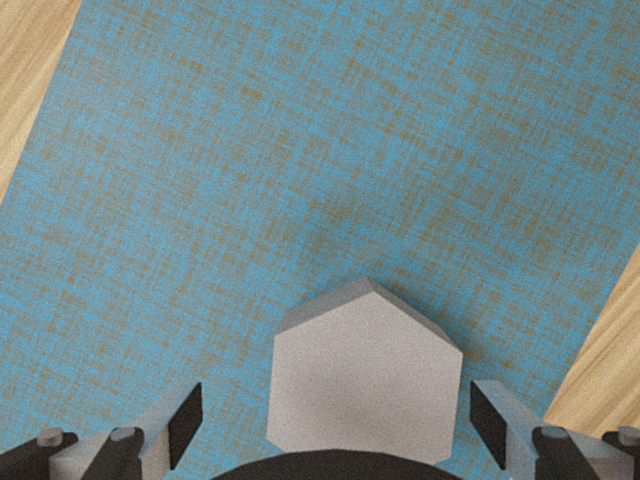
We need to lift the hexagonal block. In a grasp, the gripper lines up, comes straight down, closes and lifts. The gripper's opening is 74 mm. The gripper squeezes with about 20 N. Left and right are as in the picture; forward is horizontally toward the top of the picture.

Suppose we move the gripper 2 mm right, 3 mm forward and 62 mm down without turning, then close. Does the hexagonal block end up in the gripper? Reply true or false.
false
